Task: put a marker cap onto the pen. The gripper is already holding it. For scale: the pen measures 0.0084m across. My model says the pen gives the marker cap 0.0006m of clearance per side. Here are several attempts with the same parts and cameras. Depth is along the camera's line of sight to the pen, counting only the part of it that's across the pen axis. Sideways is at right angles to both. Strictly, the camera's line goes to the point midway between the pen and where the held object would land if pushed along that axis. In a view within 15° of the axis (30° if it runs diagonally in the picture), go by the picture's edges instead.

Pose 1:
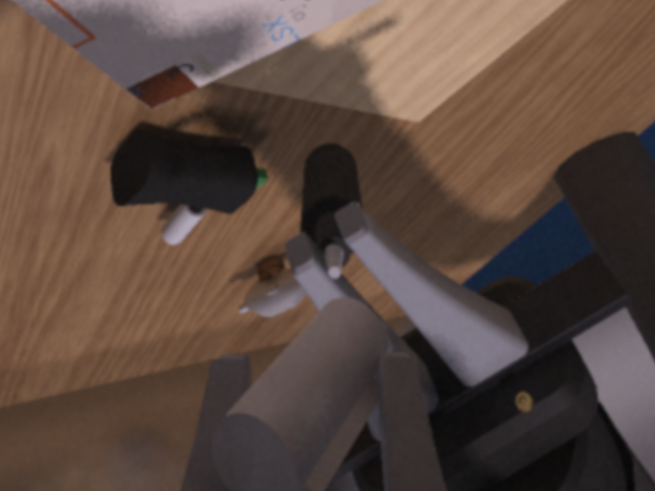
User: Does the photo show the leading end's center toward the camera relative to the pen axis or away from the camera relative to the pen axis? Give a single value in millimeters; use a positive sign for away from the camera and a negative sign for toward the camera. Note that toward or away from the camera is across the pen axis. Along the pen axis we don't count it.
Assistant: -2
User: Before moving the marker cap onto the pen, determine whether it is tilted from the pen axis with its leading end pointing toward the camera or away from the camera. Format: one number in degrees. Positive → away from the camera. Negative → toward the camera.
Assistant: -1.2
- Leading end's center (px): (352, 335)

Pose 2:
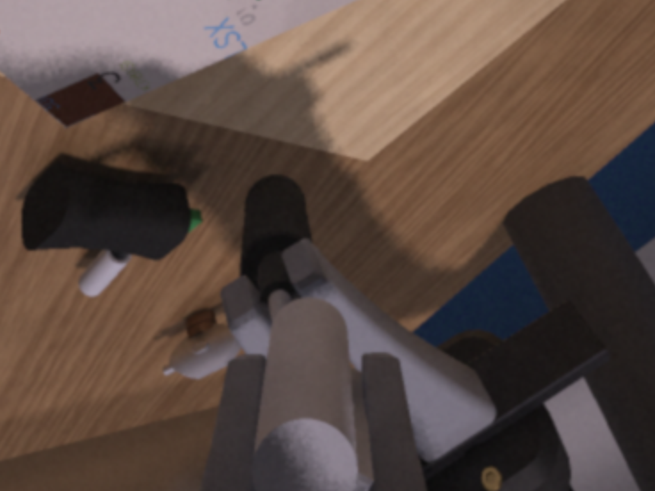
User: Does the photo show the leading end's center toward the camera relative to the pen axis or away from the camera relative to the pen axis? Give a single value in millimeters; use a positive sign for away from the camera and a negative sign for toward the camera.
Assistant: 1
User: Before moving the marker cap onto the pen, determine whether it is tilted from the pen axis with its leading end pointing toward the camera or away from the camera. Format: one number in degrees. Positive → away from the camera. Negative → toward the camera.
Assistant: -3.3
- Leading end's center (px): (309, 335)

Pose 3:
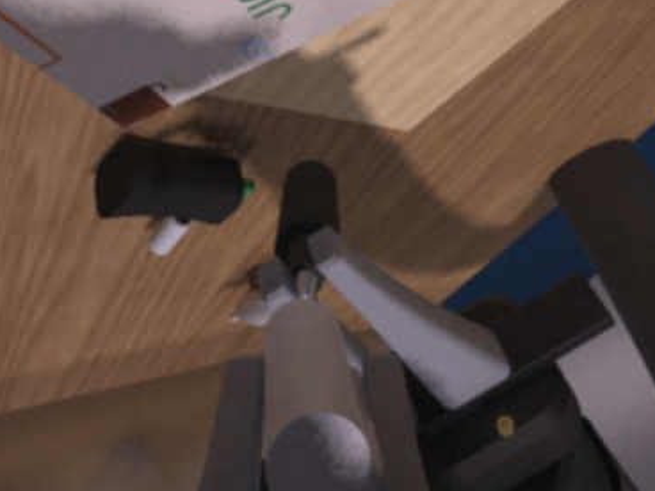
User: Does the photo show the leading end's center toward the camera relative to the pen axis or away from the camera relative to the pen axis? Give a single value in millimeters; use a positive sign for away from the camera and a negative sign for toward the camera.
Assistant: -6
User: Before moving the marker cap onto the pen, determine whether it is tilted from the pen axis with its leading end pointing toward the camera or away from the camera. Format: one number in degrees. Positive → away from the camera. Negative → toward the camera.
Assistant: 1.7
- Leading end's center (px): (302, 336)

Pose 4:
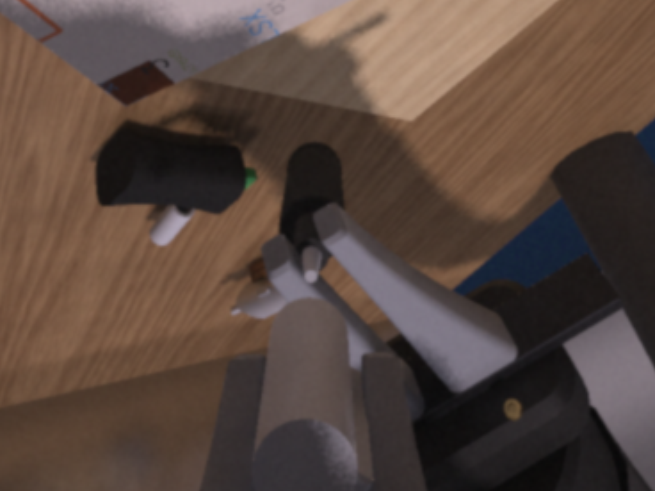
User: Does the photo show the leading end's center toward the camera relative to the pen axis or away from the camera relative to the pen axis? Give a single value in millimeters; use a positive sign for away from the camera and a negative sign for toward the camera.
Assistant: 0
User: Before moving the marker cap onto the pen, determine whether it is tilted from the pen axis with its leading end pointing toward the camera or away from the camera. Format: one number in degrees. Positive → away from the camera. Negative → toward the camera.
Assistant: 0.0
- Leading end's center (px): (309, 335)

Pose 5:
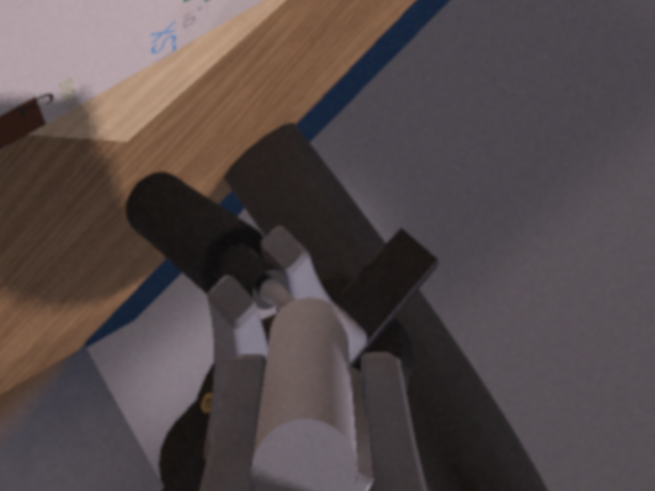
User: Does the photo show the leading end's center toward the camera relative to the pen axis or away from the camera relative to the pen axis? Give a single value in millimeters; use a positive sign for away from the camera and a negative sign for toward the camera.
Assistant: -3
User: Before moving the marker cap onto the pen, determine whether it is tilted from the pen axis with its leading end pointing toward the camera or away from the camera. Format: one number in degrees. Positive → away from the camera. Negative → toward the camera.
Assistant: 26.1
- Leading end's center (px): (309, 335)

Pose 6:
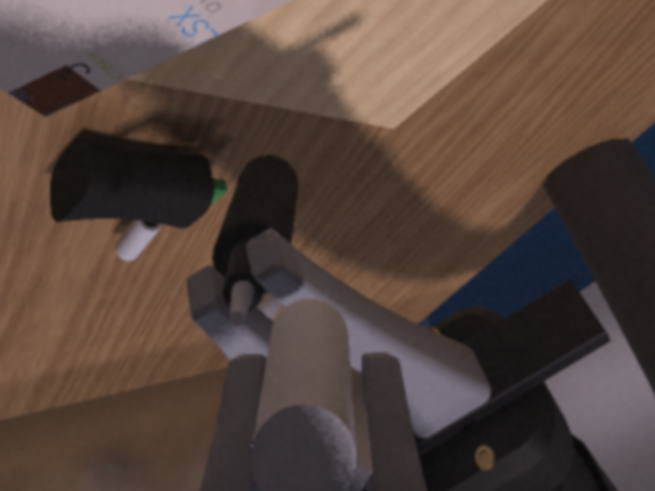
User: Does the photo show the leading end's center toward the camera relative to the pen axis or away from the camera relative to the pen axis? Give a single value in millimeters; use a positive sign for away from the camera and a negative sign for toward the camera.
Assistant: 1
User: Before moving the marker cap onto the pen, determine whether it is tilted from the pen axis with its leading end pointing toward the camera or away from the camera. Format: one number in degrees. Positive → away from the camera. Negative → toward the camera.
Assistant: 3.3
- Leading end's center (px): (309, 337)

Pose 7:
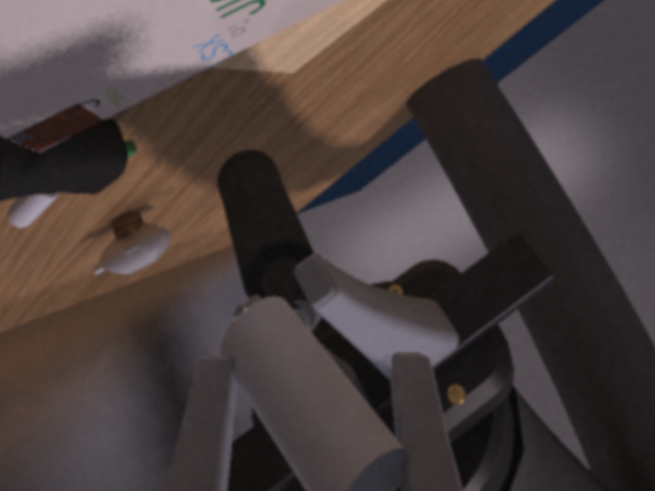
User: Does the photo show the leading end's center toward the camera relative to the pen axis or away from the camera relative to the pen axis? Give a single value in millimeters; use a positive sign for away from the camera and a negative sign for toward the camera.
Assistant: -10
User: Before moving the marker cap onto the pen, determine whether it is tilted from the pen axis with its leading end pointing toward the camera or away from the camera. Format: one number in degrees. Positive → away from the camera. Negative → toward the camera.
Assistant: -17.1
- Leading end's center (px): (255, 330)

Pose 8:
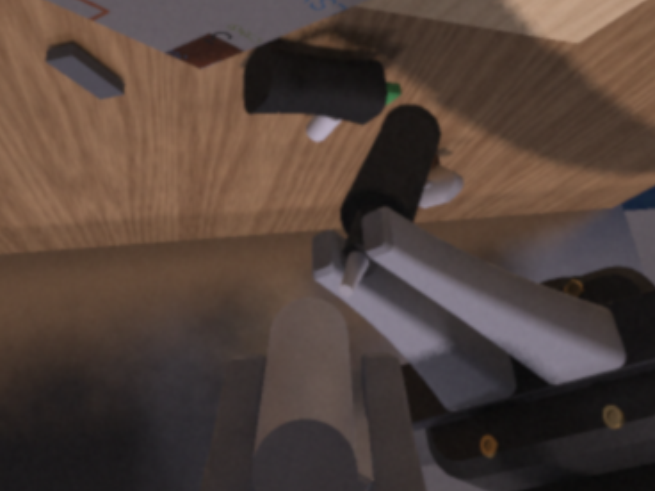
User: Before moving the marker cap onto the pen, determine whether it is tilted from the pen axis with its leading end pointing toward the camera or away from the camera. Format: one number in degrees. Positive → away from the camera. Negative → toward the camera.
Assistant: 17.5
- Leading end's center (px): (309, 335)
